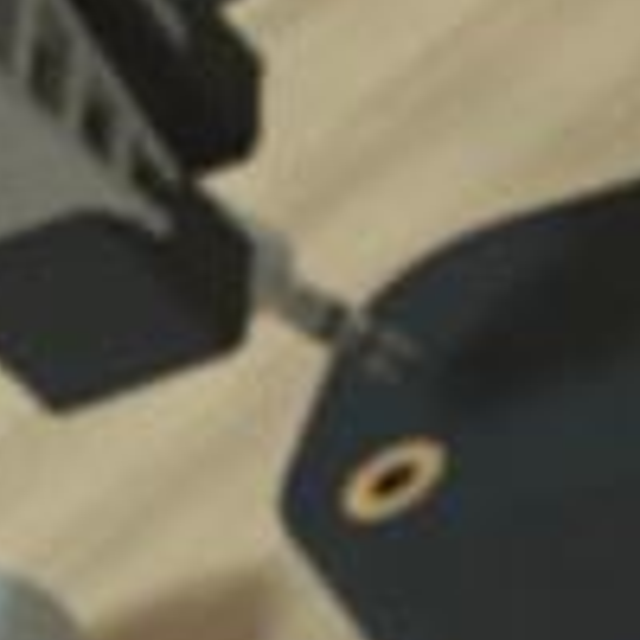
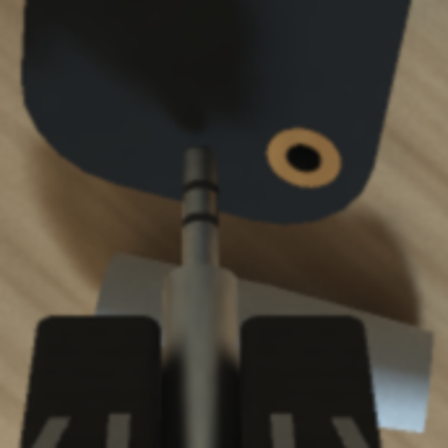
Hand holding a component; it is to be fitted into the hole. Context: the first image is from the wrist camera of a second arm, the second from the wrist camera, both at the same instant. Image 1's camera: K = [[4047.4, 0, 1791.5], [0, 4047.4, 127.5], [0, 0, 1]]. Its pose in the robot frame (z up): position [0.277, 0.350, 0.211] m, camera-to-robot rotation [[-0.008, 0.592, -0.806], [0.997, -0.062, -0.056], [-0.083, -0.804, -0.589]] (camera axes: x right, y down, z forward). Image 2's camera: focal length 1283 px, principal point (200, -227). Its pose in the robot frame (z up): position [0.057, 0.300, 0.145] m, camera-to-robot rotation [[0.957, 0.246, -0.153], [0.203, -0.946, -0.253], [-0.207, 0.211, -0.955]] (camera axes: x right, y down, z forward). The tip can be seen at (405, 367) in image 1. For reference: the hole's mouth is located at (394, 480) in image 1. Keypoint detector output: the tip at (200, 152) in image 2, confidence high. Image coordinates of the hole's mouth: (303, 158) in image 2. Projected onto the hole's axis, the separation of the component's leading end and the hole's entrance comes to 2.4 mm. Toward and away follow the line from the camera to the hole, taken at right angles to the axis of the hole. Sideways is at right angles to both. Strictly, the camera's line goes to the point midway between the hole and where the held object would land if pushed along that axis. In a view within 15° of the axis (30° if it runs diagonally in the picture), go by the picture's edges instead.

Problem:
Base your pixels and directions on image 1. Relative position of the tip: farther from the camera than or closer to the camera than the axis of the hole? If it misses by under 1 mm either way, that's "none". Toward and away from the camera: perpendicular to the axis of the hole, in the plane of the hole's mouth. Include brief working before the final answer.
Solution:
Image 1: tip at (405, 367), hole at (394, 480)
Image 2: tip at (200, 152), hole at (303, 158)
Let g be the gap along the axis, d the offset away from image 1's camera, and s the offset to the right in image 1
s ≈ 5.2 mm
In image 1 it looks 6.5 mm out along the axis: 0.87 g + 0.5 d = 6.5
In image 2 it looks -10.3 mm across the axis (right is positive): -0.82 d - 0.57 s = -10.3
Solving: g = 2.3 mm, d = 8.9 mm
Answer: Farther
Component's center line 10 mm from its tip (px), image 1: (302, 304)
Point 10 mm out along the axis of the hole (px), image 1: (322, 380)
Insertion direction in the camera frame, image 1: [0.31, 0.76, 0.57]
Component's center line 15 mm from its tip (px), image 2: (200, 292)
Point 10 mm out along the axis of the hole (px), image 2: (286, 229)
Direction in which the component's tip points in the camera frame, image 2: [0.00, -0.66, 0.75]
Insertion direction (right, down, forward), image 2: [0.24, -0.43, 0.87]
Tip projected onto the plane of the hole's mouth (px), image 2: (205, 136)
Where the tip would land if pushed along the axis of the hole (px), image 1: (421, 390)
